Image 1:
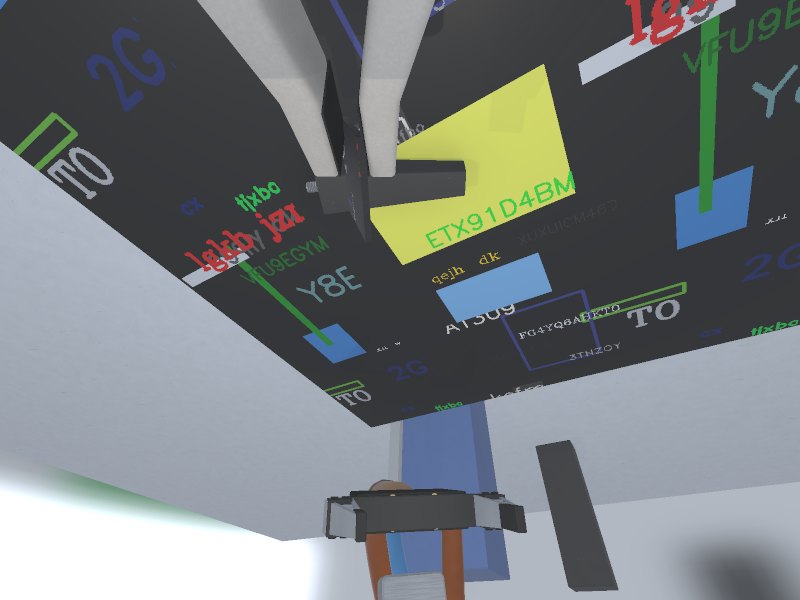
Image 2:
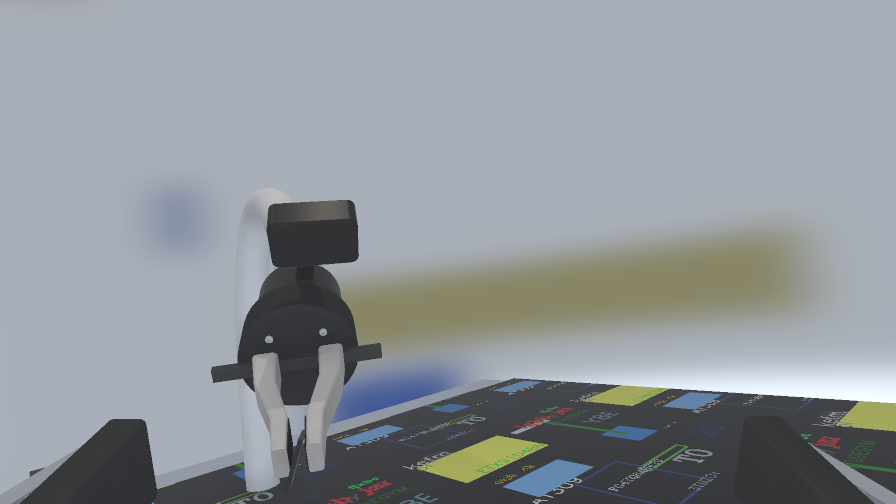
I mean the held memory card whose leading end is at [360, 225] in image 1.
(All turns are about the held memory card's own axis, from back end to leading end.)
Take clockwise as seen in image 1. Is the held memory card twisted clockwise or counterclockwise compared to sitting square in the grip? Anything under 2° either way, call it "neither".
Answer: Counterclockwise
